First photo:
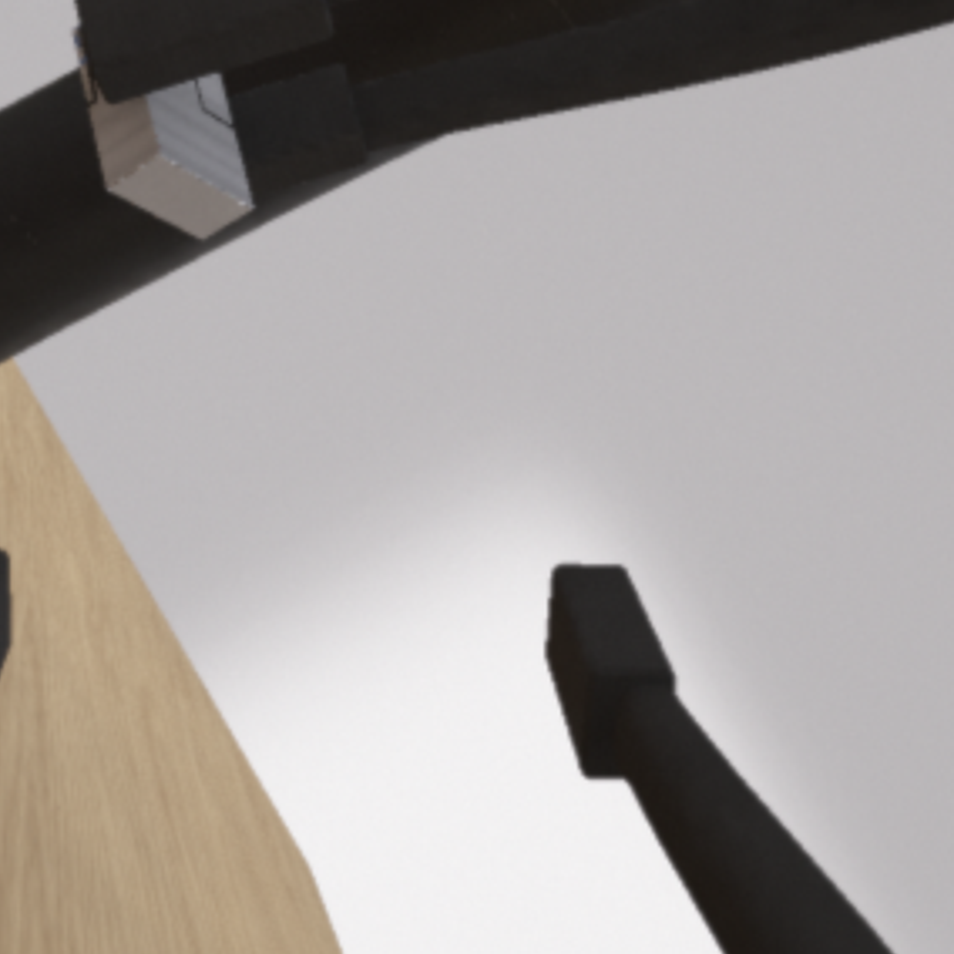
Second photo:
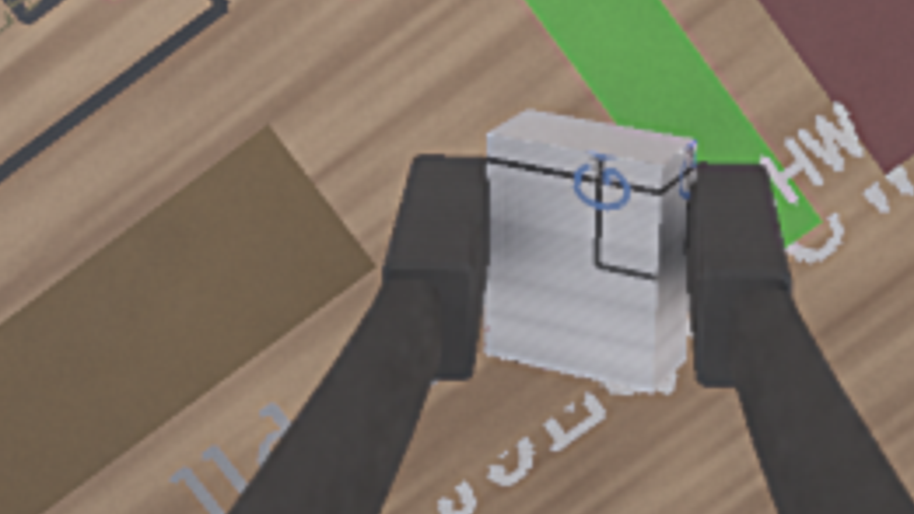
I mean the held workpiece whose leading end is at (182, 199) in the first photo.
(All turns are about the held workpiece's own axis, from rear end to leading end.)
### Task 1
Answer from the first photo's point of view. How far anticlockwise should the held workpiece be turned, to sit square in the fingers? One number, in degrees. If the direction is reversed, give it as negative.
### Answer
-25
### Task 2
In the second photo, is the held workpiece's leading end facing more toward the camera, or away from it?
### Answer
away
